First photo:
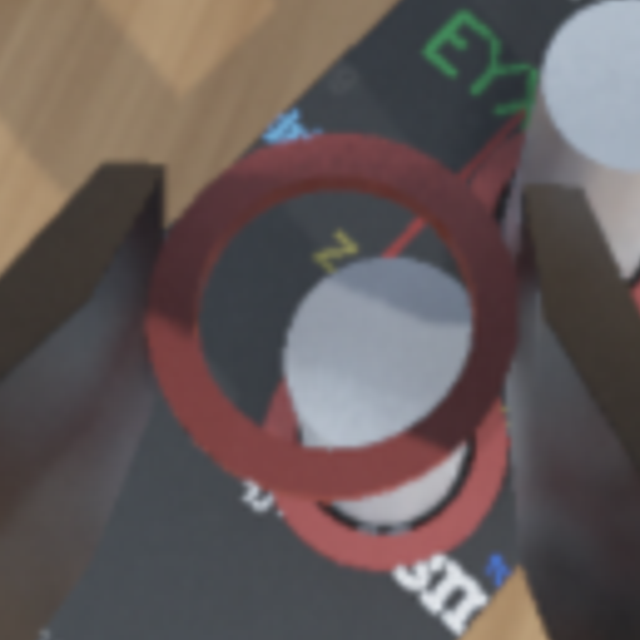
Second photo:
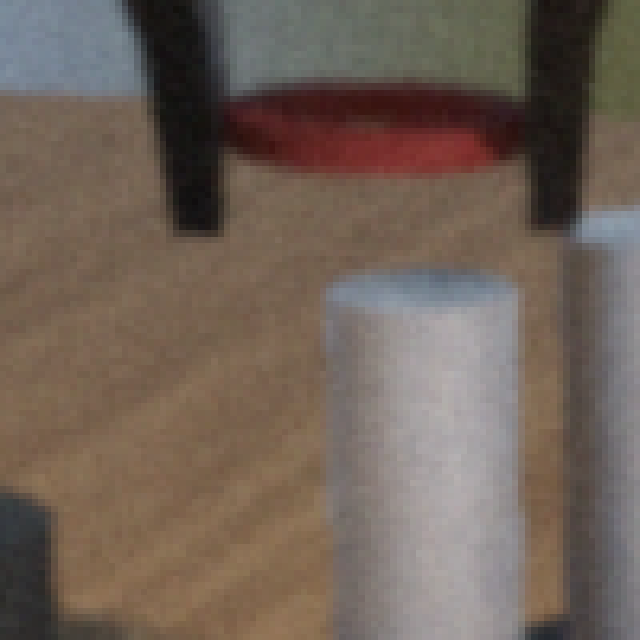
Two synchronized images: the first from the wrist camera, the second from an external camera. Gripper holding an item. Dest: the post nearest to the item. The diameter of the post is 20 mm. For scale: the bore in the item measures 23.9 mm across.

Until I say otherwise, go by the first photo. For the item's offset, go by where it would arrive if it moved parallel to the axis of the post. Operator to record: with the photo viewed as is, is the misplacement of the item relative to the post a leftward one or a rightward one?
Leftward
